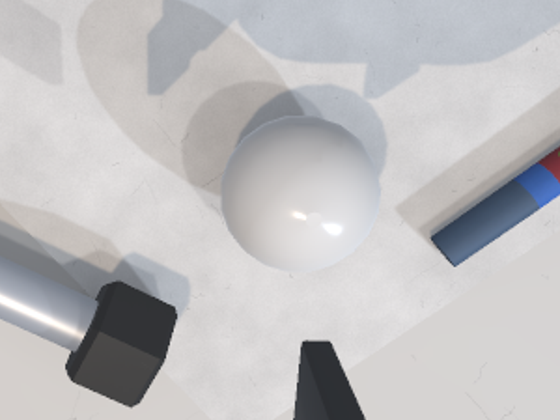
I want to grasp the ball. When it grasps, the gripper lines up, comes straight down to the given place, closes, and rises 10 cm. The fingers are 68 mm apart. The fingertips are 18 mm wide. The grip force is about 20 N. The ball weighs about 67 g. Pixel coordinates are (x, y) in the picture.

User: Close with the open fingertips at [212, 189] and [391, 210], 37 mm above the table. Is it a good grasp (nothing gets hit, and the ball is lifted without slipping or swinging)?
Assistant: Yes.
